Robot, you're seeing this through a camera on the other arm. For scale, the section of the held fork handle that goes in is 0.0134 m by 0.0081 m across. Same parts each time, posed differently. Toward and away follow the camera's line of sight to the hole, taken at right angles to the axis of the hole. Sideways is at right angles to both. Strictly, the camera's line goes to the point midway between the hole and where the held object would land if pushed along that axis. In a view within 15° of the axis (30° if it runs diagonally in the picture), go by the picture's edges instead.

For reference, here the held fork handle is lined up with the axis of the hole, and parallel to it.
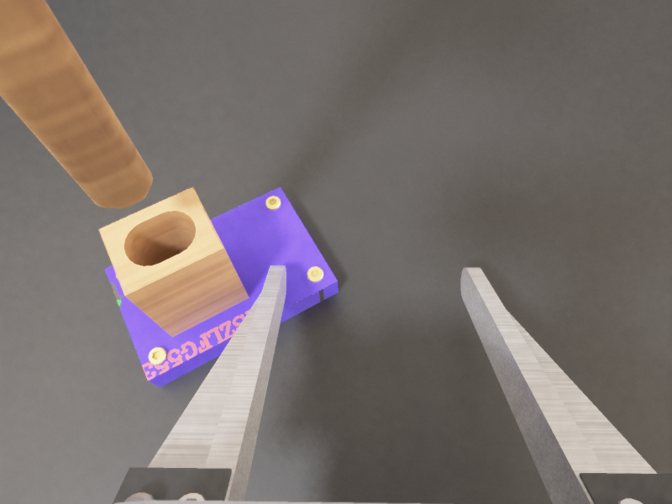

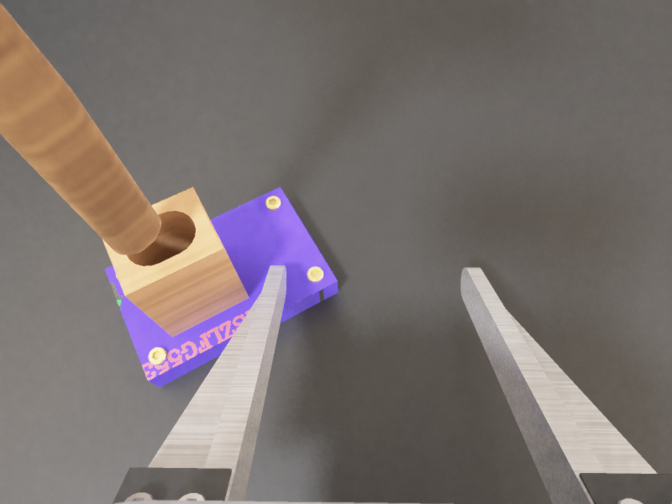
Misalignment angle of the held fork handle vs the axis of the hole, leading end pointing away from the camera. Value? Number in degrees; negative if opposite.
0.0

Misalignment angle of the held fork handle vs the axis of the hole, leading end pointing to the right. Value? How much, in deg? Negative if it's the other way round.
0.0
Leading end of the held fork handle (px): (142, 240)
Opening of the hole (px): (160, 237)

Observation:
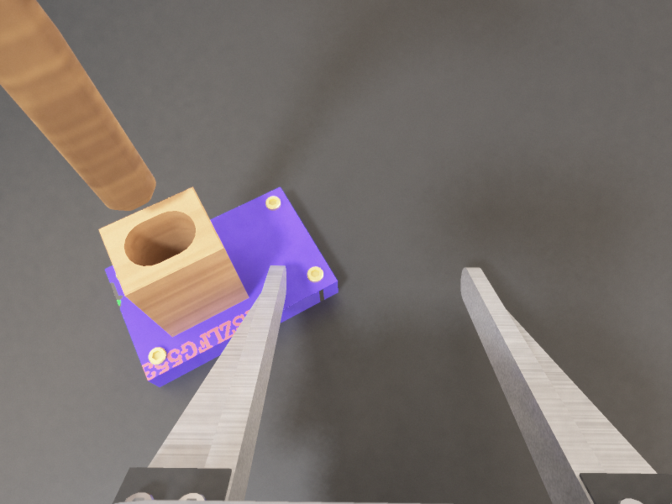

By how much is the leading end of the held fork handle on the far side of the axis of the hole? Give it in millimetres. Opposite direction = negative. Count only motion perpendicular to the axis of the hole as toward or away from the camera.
8.7

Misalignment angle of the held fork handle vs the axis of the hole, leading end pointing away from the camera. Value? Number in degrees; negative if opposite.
-2.5

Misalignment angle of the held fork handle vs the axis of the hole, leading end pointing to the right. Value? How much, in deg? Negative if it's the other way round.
0.8
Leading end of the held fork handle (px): (136, 199)
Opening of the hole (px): (160, 237)

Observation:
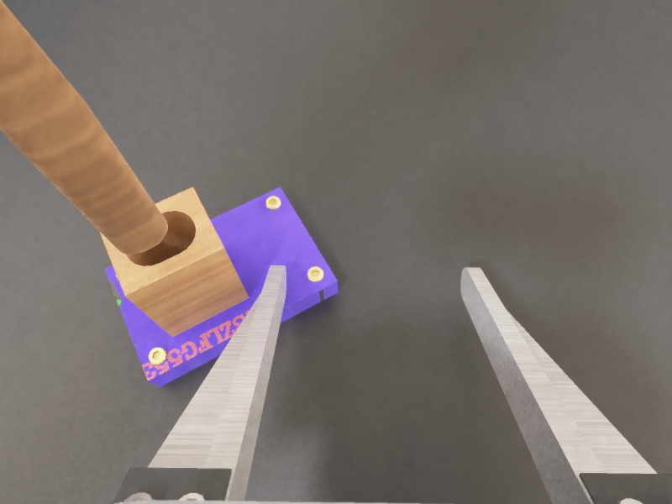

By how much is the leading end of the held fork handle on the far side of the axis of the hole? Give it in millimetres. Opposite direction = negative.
-0.3

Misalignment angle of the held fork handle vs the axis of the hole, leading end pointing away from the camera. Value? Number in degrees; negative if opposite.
2.0
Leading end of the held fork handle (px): (147, 240)
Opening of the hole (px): (160, 237)

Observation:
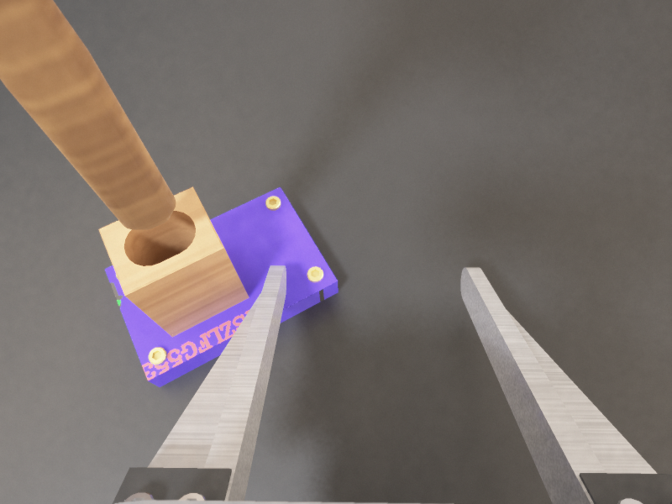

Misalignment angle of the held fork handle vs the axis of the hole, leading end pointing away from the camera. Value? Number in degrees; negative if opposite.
-0.2

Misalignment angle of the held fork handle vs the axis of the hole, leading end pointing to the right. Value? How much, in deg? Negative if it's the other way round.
0.0
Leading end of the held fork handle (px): (154, 218)
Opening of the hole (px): (160, 237)

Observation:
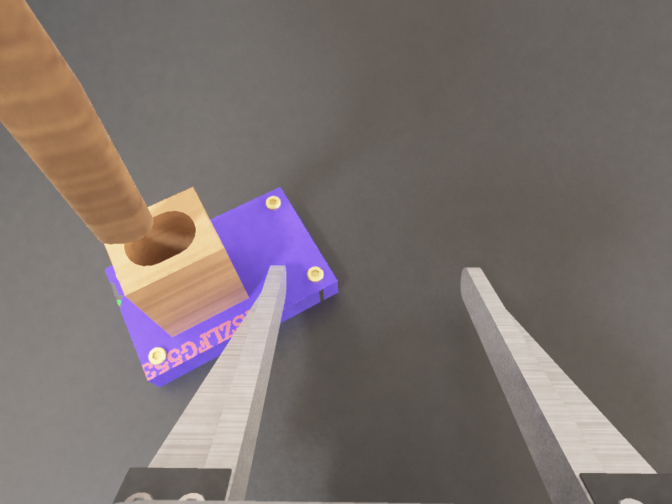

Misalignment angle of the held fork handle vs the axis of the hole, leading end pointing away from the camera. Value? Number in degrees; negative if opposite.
4.5

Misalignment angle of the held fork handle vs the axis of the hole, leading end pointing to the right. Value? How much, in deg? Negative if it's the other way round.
-3.4
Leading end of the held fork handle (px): (129, 233)
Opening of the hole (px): (160, 237)

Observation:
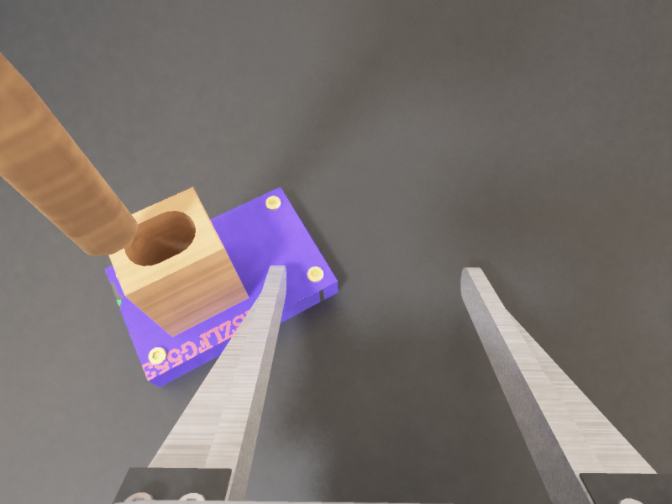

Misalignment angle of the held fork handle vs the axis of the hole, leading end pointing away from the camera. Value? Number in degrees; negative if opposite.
0.0

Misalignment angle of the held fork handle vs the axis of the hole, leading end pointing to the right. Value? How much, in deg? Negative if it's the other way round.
0.0
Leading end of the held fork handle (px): (117, 242)
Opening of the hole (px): (160, 237)

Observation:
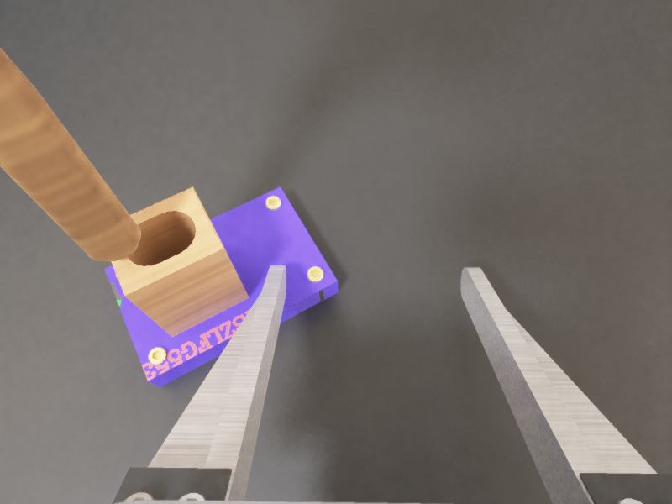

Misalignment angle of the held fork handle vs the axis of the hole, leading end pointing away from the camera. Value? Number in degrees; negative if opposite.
-5.8
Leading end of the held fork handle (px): (121, 250)
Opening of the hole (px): (160, 237)
